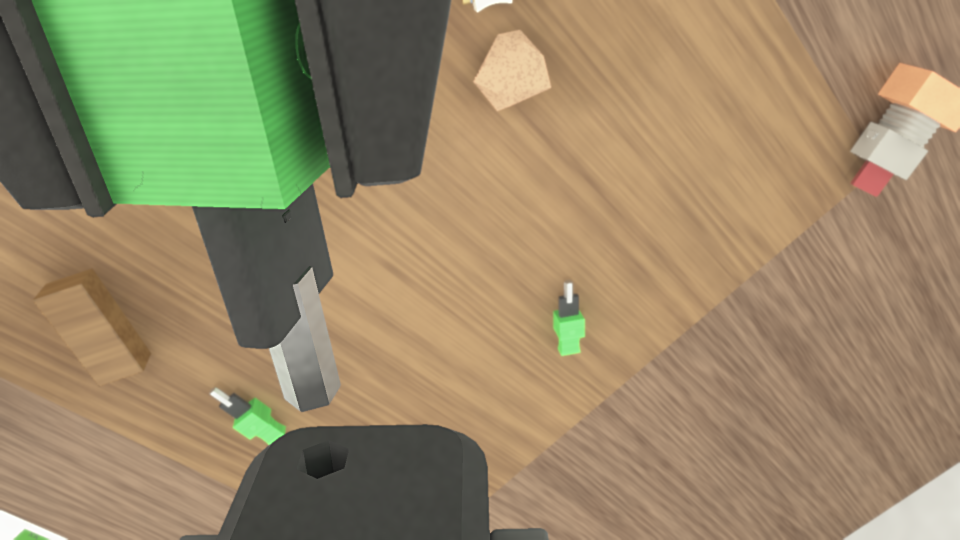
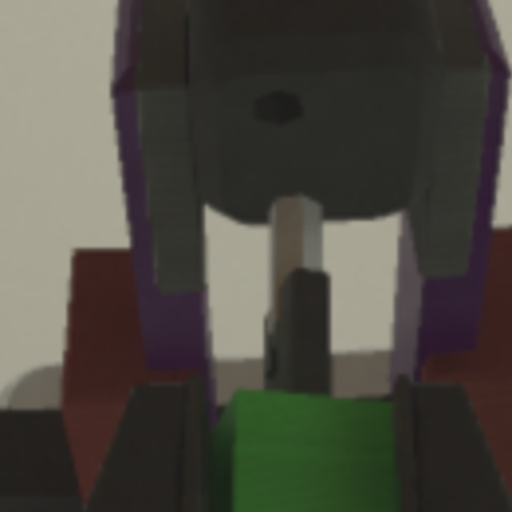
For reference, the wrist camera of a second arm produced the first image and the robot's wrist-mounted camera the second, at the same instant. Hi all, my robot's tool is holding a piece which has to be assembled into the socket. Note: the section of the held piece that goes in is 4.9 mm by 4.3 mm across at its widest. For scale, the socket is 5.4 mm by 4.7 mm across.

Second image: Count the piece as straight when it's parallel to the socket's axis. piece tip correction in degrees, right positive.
-4
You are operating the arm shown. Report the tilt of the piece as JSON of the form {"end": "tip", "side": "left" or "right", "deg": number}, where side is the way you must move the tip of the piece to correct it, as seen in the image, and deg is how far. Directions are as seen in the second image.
{"end": "tip", "side": "left", "deg": 4}
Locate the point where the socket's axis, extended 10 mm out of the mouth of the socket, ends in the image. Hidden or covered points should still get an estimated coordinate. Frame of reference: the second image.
x=285, y=192
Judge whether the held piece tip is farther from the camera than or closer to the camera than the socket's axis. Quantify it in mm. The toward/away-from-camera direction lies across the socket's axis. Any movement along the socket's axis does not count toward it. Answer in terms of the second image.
2.6 mm farther
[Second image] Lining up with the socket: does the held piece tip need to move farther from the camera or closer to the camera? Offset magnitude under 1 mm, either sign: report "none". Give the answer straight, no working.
Closer
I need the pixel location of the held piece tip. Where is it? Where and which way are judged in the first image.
x=313, y=393
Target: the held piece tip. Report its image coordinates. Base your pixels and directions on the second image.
x=295, y=207
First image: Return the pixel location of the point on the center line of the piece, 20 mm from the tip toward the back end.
x=256, y=185
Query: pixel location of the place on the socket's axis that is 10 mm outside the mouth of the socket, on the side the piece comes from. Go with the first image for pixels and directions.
x=310, y=375
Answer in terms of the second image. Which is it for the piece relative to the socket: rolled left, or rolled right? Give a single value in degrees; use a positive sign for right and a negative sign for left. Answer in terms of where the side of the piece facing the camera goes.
14
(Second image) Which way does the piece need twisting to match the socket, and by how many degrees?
Counterclockwise, 14°
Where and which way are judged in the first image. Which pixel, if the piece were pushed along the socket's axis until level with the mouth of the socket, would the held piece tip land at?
x=326, y=478
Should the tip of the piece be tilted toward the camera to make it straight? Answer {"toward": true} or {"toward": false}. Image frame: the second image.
{"toward": false}
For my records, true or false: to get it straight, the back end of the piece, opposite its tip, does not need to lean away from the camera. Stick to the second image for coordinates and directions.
True
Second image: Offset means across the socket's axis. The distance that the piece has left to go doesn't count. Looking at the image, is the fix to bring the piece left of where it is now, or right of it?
The fix is to bring it left.
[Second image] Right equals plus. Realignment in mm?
-0.8 mm
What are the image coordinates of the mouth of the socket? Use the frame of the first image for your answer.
x=323, y=458
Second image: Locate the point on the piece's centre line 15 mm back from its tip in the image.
x=296, y=355
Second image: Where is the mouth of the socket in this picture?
x=278, y=108
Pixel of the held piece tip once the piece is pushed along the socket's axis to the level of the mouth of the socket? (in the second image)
x=288, y=125
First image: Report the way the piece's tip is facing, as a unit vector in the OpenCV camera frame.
[0.08, 0.86, 0.50]
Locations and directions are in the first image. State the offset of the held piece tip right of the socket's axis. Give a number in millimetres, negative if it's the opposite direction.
0.1
